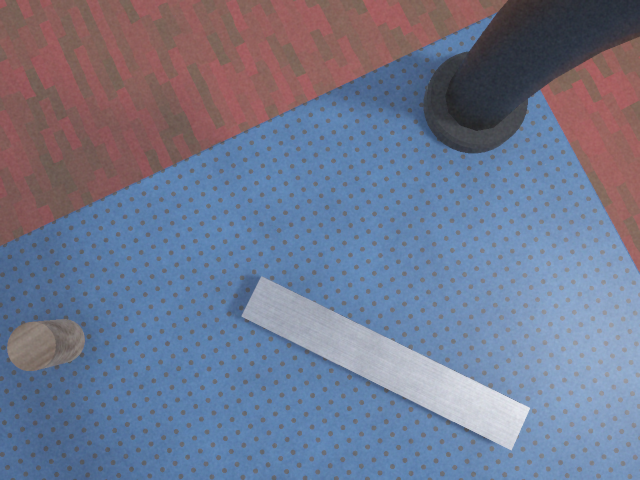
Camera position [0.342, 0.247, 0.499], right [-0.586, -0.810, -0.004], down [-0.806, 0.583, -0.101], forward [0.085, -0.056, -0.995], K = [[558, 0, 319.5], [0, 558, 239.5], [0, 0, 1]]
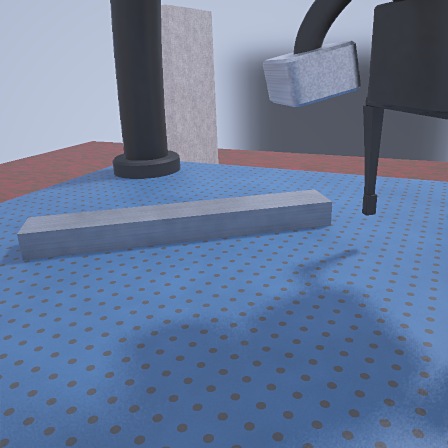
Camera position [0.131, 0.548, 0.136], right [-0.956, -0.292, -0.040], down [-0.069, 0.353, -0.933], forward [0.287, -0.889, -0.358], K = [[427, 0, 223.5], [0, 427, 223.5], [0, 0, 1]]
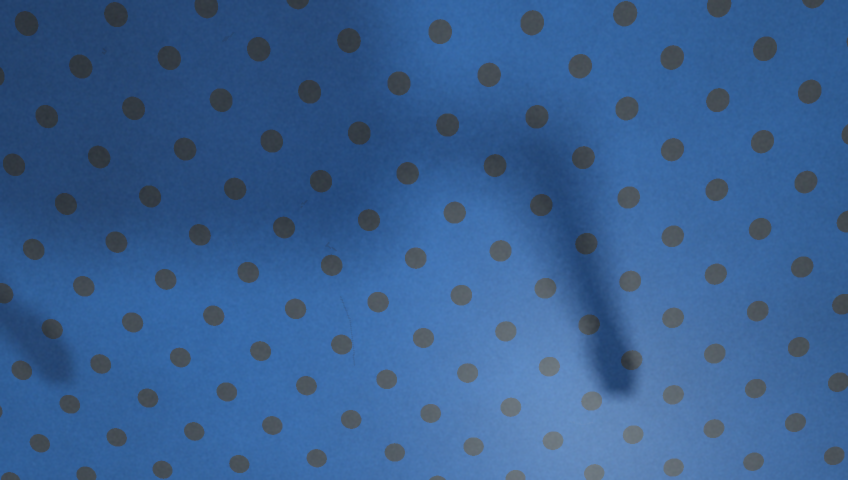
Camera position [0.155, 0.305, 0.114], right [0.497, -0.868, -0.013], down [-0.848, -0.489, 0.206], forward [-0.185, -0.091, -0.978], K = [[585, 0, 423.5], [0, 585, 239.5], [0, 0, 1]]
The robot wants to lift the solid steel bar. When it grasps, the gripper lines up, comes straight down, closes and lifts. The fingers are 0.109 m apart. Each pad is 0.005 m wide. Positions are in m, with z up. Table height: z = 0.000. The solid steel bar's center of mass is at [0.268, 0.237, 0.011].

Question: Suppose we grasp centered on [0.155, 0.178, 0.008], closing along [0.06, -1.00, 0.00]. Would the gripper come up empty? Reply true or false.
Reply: true
